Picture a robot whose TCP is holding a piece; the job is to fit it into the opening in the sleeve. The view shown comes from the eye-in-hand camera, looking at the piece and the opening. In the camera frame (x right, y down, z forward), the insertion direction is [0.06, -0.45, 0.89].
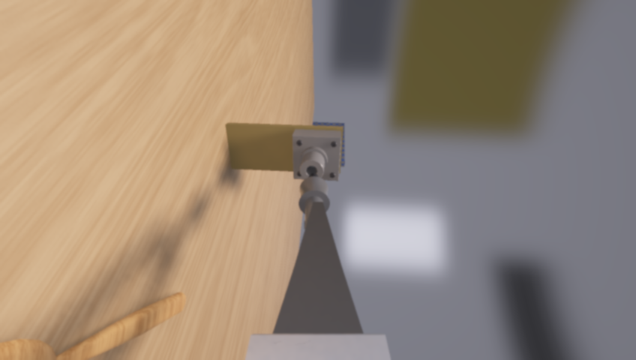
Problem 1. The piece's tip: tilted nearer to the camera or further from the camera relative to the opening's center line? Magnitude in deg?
0°
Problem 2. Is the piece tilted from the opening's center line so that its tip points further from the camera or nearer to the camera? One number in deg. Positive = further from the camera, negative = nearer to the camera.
0
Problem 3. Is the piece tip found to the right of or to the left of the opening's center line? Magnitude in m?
right, 0.0021 m
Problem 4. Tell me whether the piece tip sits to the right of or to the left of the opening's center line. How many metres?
right, 0.0021 m
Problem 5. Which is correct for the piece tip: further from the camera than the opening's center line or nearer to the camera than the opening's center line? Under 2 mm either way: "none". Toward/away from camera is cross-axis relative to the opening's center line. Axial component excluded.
none
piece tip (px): (313, 177)
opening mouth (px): (311, 171)
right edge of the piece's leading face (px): (318, 178)
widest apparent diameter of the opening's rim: 11 px
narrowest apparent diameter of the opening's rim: 10 px
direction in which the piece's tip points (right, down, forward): [-0.03, -0.47, 0.88]
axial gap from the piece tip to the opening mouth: 0.0079 m
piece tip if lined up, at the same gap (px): (310, 175)
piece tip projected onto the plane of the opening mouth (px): (314, 172)
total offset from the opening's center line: 0.0022 m
